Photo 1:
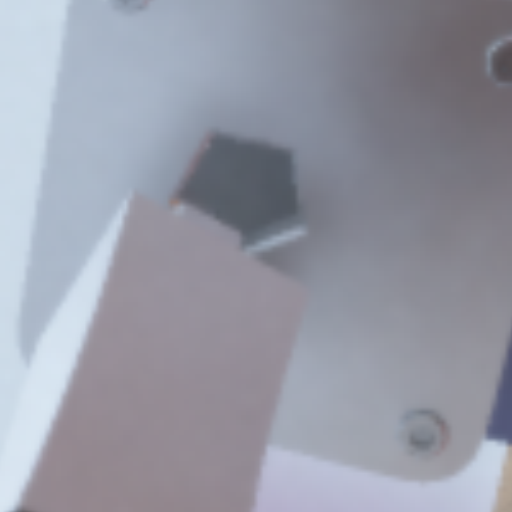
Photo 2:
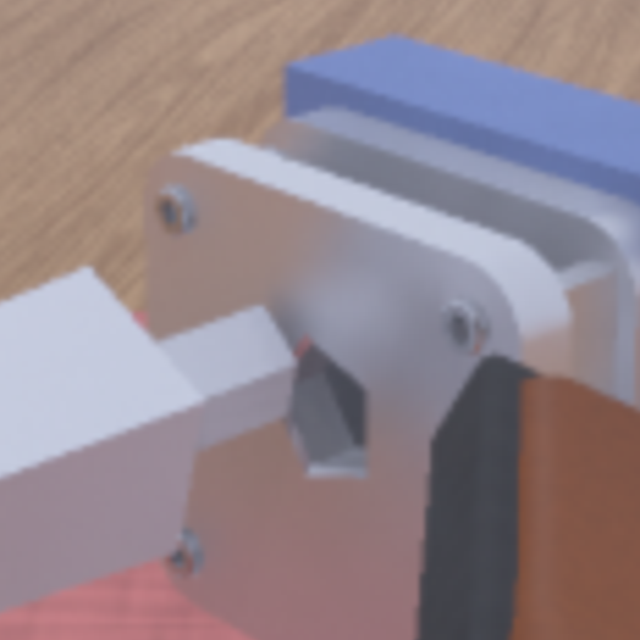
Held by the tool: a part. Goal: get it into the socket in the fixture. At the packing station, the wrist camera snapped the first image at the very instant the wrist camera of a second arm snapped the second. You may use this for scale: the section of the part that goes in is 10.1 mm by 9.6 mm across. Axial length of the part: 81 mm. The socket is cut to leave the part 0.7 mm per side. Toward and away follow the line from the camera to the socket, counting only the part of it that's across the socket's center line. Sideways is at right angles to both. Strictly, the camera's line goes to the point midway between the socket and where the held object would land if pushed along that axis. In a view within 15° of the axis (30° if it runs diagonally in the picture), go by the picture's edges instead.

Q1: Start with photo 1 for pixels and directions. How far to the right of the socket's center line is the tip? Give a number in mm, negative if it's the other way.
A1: -1.6
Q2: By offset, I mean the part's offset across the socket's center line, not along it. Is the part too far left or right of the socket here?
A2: left
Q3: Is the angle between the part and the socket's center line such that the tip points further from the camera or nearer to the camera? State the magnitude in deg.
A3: 5° nearer
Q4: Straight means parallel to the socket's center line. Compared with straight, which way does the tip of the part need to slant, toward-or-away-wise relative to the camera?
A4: Away from the camera
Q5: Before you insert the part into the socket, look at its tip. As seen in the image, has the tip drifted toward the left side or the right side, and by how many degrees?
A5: The left side, 5 degrees
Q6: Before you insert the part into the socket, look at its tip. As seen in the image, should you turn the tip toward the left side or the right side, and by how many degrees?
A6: The right side, 5 degrees
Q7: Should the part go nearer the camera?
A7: Yes
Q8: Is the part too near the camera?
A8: No
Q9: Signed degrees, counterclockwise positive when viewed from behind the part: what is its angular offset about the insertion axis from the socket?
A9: -20
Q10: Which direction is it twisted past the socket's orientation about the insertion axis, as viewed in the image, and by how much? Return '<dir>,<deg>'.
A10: clockwise,20
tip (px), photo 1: [191, 250]
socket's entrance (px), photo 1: [241, 195]
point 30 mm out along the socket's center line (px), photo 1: [183, 303]
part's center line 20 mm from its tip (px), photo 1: [160, 348]
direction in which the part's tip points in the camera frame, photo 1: [0.28, -0.40, 0.87]
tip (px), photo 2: [266, 358]
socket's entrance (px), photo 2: [322, 413]
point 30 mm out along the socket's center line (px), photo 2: [44, 524]
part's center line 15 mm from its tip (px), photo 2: [123, 412]
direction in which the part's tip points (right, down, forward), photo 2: [0.81, -0.23, 0.54]
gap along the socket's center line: 1.1 mm
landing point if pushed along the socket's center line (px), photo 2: [275, 354]
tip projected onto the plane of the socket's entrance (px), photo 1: [193, 247]
